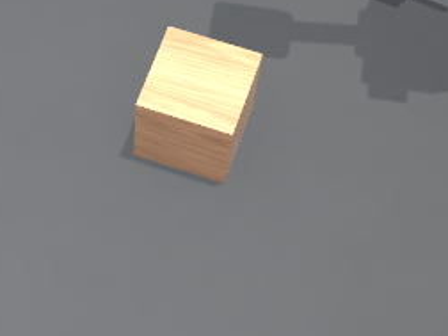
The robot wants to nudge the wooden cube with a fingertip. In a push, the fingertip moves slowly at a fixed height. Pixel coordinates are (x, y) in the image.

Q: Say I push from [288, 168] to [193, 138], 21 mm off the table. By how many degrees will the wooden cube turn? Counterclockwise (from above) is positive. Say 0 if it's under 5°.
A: -31
